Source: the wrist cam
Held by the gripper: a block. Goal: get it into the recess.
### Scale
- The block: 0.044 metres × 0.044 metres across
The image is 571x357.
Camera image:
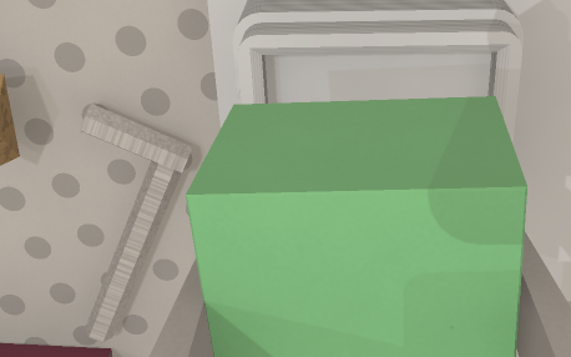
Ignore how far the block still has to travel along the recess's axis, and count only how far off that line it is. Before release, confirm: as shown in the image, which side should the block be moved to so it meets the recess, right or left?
Right
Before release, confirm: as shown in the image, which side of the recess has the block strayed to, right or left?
Left
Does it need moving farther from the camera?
Yes.
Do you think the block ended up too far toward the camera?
Yes
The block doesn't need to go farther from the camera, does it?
Yes, it does.
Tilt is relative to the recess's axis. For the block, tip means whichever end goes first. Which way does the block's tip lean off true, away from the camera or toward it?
Away
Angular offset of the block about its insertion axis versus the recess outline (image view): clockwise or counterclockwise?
counterclockwise
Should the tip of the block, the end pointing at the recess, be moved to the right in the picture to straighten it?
No
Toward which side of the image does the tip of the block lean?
Right
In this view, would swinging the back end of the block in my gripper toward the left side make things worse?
Yes
